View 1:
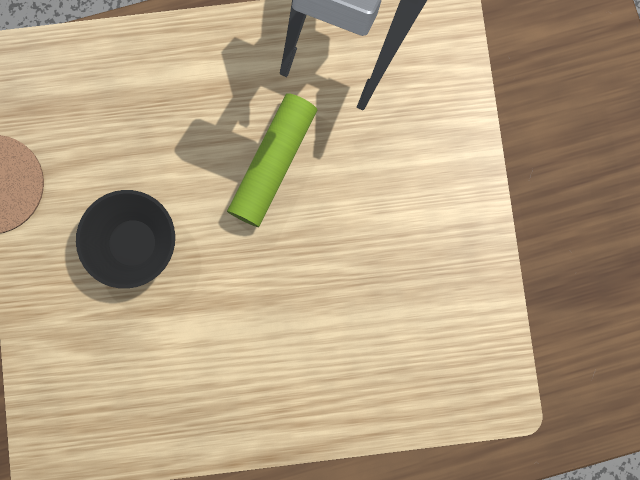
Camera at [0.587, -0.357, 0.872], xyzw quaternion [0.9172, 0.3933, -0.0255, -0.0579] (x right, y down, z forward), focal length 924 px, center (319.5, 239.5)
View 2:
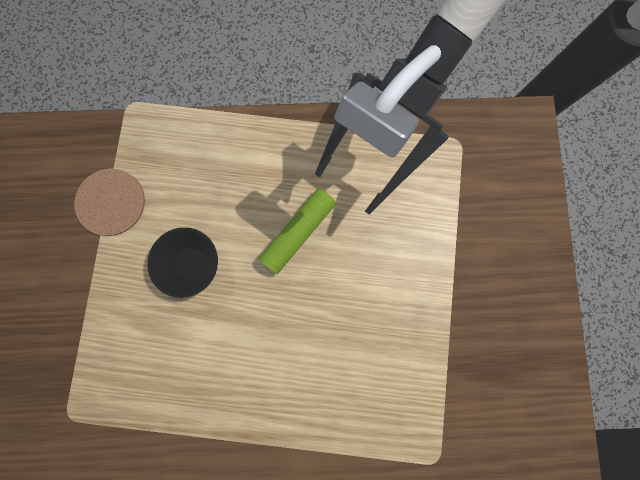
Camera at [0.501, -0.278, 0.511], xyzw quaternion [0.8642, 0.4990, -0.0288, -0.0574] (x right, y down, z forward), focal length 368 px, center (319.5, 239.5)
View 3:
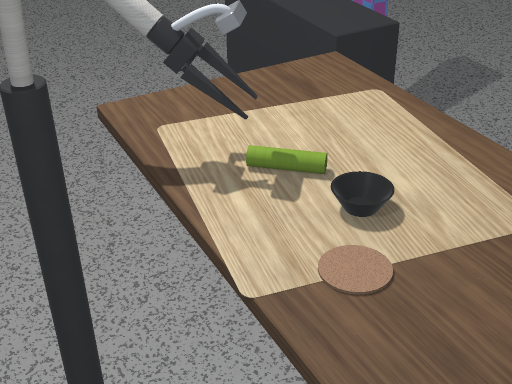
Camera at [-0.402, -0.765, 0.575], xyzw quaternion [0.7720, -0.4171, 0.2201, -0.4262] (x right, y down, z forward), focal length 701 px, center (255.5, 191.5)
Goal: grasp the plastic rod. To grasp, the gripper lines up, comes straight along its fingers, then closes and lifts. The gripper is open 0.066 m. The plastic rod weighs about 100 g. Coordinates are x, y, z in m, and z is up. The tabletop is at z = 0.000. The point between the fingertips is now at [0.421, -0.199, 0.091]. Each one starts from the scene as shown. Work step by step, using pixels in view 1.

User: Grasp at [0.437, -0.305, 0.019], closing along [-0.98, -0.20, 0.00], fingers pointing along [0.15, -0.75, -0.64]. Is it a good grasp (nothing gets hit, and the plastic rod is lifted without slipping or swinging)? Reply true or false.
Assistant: Open fingertips: [222, 181] and [279, 221]
Their height above the table: 0.019 m
Way in: clear.
The fingers overlap it by 0.025 m from their tips.
Width at the pads: 0.033 m
Once gripped, the pads press on it about 15° from head-on.
Weight: about 100 g
Center of mass: [272, 160]
The pads can hold that.
Answer: true

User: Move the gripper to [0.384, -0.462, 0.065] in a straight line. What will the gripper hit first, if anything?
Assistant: Path of the gripper's tip: [321, 91] to [74, 271]
Height above the table: 0.091 m to 0.065 m
Nothing is in the way.
Answer: Nothing

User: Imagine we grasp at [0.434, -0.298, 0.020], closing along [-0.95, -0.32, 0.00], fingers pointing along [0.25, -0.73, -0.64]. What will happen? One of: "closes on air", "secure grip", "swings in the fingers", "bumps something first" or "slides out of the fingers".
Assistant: Open fingertips: [223, 177] and [285, 209]
Their height above the table: 0.020 m
Way in: clear.
The fingers overlap it by 0.023 m from their tips.
Width at the pads: 0.032 m
Once gripped, the pads press on it about 5° from head-on.
Weight: about 100 g
Center of mass: [272, 160]
The pads can hold that.
Answer: secure grip

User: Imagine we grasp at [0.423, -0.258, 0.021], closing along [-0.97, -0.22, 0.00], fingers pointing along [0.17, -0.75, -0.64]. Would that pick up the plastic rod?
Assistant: Open fingertips: [247, 137] and [306, 175]
Their height above the table: 0.021 m
Way in: clear.
The fingers overlap it by 0.022 m from their tips.
Width at the pads: 0.032 m
Once gripped, the pads press on it about 15° from head-on.
Weight: about 100 g
Center of mass: [272, 160]
The pads can hold that.
Answer: Yes

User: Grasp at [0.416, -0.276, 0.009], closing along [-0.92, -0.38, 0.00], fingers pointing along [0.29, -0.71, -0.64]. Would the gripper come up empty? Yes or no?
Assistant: Open fingertips: [227, 152] and [290, 180]
Their height above the table: 0.009 m
Way in: clear.
The fingers overlap it by 0.041 m from their tips.
Width at the pads: 0.033 m
Once gripped, the pads press on it head-on.
Weight: about 100 g
Center of mass: [272, 160]
The pads can hold that.
Answer: No
